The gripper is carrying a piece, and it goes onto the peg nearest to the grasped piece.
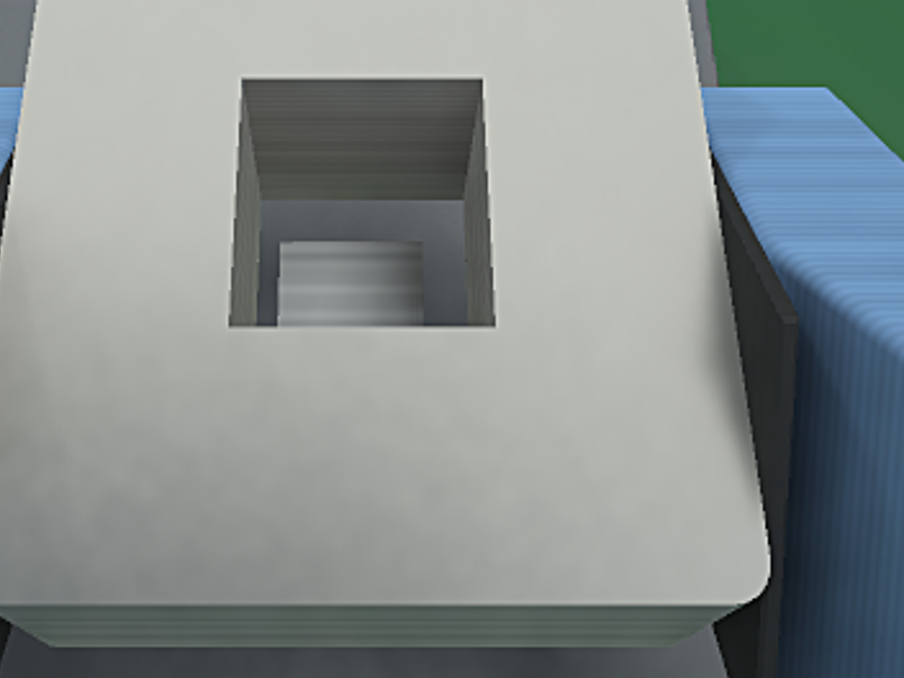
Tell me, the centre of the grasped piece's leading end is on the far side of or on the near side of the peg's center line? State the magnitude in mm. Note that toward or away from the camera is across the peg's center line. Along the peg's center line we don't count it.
1.4 mm to the near side

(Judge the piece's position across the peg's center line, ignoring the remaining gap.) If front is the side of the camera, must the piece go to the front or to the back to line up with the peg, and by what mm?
To the back, 1.4 mm.
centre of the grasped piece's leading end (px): [362, 303]
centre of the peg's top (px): [350, 314]
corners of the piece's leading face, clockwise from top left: [99, 34], [624, 34], [697, 647], [26, 647]
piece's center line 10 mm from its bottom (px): [362, 253]
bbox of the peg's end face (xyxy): [275, 241, 425, 392]
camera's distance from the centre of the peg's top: 10.7 cm
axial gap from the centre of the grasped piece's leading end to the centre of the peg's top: 7.4 mm
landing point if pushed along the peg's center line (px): [362, 335]
